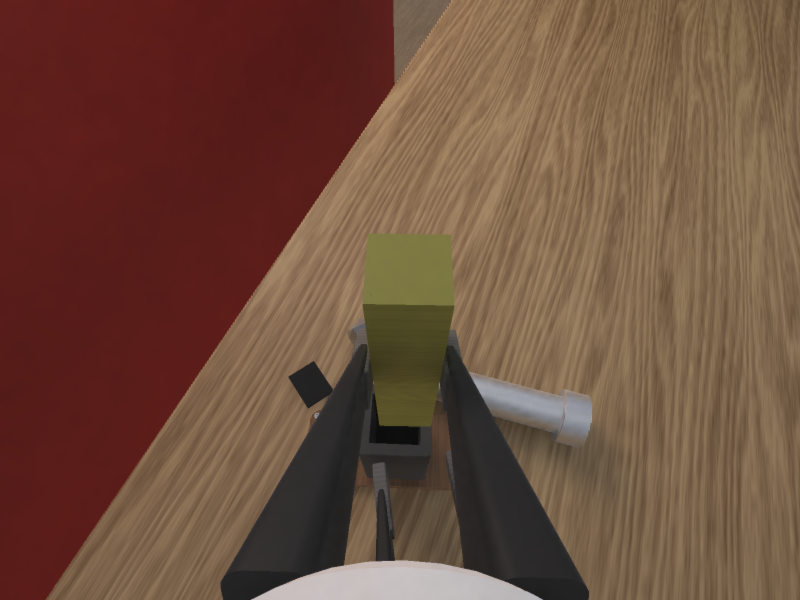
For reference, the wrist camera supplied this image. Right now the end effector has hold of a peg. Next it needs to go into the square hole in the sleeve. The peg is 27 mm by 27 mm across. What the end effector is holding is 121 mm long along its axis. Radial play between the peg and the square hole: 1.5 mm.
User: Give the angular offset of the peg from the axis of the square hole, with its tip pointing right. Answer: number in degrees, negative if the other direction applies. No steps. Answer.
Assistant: 0
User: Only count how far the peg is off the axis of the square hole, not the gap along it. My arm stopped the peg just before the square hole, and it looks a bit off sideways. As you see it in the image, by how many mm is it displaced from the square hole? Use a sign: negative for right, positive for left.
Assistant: -5.8 mm
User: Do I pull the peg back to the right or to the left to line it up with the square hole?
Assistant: left
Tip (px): [405, 401]
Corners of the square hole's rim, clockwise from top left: [372, 393], [420, 395], [420, 445], [368, 443]
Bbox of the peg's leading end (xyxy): [379, 377, 430, 426]
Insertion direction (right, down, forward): [0.01, 0.53, 0.85]
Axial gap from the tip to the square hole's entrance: 0.0309 m
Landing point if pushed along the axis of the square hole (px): [405, 418]
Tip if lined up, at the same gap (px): [394, 401]
